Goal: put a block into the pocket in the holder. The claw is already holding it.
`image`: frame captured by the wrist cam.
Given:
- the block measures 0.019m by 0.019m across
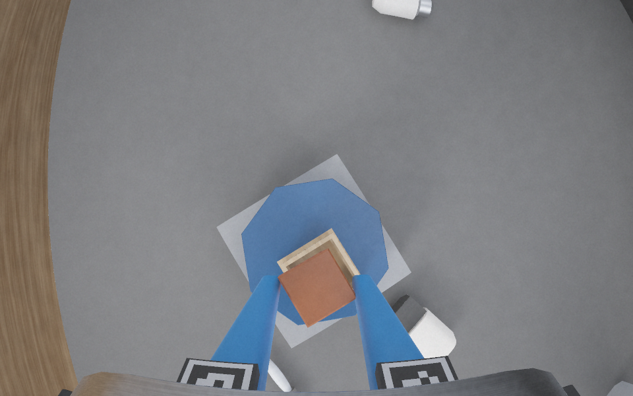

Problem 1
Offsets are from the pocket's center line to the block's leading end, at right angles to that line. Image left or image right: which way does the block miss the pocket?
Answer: Image left

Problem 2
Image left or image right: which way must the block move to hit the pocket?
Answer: Image right

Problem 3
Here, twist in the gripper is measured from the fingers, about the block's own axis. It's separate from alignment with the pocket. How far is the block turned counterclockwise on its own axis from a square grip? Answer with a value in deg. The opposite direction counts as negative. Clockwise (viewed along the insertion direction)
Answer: 30

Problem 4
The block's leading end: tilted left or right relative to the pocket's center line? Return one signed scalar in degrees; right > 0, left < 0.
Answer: -4

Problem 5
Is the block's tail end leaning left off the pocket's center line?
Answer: no

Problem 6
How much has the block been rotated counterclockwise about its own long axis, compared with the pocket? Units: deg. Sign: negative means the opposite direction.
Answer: -2

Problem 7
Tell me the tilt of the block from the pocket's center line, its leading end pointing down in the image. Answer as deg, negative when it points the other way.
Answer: 4

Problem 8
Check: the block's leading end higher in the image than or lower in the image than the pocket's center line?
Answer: lower

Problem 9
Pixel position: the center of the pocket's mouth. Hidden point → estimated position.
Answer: [323, 275]

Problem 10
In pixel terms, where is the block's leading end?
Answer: [311, 284]

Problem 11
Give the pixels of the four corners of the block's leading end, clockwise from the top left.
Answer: [280, 276], [319, 253], [342, 291], [303, 314]

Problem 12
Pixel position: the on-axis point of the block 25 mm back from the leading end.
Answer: [318, 288]

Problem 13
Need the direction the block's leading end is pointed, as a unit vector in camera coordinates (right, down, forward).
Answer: [-0.10, 0.21, 0.97]

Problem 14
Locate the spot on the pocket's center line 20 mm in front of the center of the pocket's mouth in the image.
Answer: [326, 280]

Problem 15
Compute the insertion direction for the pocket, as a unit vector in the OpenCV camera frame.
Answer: [-0.03, 0.14, 0.99]

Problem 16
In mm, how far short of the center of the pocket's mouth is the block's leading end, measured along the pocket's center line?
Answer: Can't tell exactly when looking along the axis: roughly 0 to 14 mm. A look from the side would help.

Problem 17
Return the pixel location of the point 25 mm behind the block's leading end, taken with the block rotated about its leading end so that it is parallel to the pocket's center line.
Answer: [313, 293]

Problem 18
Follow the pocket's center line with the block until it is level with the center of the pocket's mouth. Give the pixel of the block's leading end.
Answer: [311, 282]

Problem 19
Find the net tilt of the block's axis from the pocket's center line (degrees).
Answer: 5 degrees
